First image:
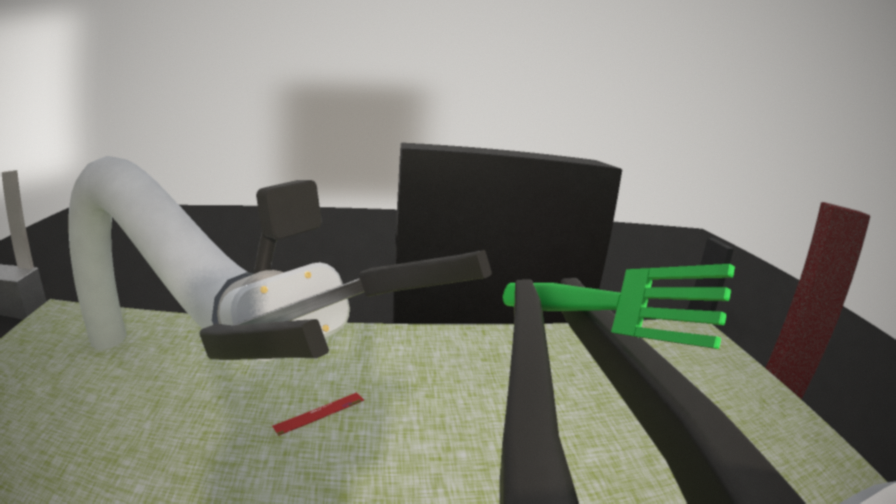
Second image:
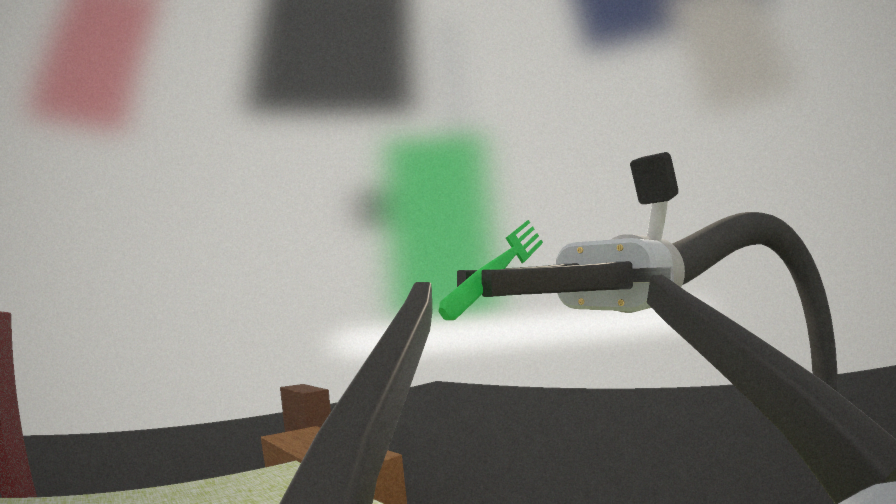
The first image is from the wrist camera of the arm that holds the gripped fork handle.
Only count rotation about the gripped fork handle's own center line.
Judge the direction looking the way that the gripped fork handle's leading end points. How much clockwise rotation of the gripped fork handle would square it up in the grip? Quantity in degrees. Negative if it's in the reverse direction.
-19

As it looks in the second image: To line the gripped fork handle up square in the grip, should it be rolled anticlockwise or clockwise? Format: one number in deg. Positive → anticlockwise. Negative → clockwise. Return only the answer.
-19

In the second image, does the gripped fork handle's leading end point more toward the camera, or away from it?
Toward
